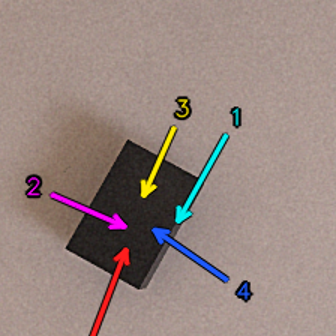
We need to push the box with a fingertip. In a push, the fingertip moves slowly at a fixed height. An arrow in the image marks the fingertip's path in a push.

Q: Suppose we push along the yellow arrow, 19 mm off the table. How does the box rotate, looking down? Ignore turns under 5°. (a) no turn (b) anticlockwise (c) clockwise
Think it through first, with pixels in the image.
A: The push goes from (173, 128) to (143, 195).
In the image, it goes mostly down.
The center of mass is at (137, 215).
The push's line passes through the center of mass.
Pushing down, through the center of mass, slides it with almost no turn.
Answer: a
